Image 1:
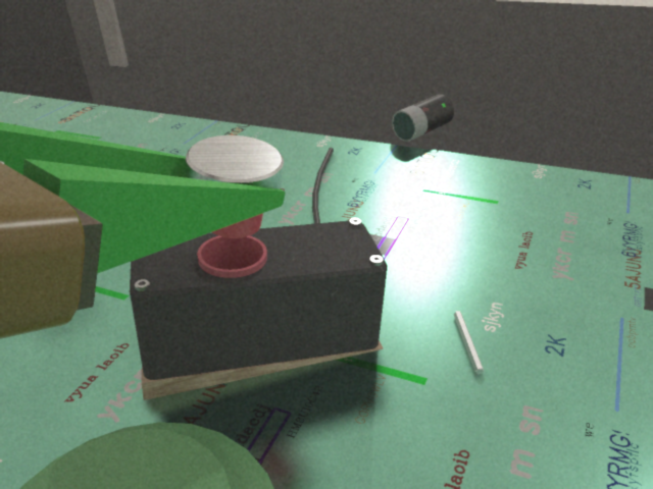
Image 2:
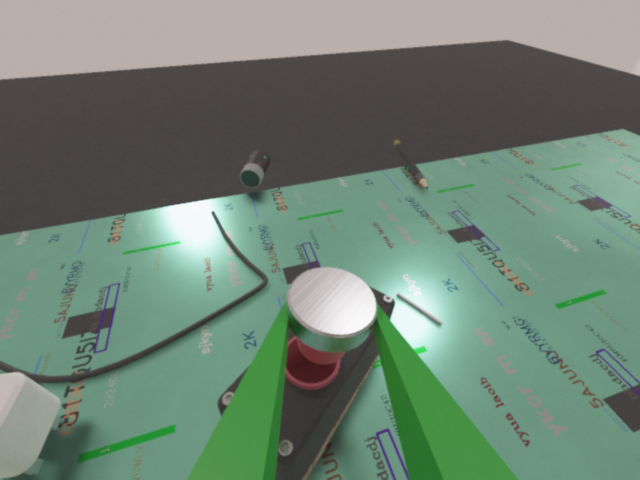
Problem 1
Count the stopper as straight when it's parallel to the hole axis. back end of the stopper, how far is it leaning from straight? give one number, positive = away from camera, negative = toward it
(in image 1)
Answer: -3.7°
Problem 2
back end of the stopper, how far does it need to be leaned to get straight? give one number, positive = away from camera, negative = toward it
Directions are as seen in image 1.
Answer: +3.7°
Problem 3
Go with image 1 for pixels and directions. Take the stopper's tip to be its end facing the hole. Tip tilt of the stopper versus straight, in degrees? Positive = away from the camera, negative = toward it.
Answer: +3.7°
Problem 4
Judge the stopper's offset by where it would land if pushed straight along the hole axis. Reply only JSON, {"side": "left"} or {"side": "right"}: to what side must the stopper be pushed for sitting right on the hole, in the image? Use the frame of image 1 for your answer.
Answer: {"side": "left"}
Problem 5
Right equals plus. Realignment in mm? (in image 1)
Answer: -1.0 mm
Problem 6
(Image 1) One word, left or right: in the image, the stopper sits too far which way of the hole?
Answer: right
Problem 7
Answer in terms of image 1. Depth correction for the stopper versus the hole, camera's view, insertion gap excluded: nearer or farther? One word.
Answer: farther
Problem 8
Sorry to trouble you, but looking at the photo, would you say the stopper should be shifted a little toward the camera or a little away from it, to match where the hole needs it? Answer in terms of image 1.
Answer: away
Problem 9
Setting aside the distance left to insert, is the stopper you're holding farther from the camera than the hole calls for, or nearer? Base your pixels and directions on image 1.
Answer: Nearer
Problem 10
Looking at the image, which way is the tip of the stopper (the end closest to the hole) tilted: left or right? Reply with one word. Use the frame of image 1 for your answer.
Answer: left
